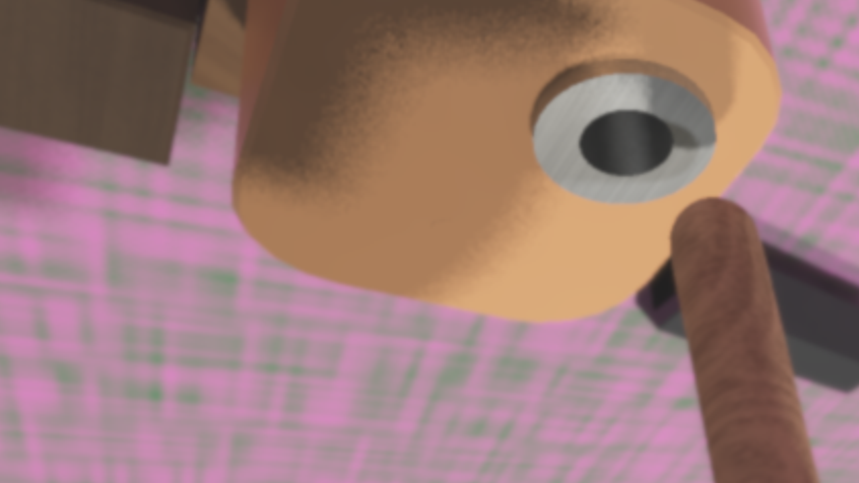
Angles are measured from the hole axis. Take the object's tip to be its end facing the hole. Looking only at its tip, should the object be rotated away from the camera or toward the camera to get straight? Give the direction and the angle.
Toward the camera, 3.0°
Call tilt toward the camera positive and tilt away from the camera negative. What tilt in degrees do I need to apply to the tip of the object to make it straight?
+3.0°
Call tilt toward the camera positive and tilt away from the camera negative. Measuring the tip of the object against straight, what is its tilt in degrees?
-3.0°
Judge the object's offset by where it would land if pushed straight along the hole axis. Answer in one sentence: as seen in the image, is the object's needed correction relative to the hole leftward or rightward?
Its needed correction is leftward.
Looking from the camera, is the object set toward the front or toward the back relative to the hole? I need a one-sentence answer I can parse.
It is set toward the back.
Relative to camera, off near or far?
Far
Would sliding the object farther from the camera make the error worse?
Yes
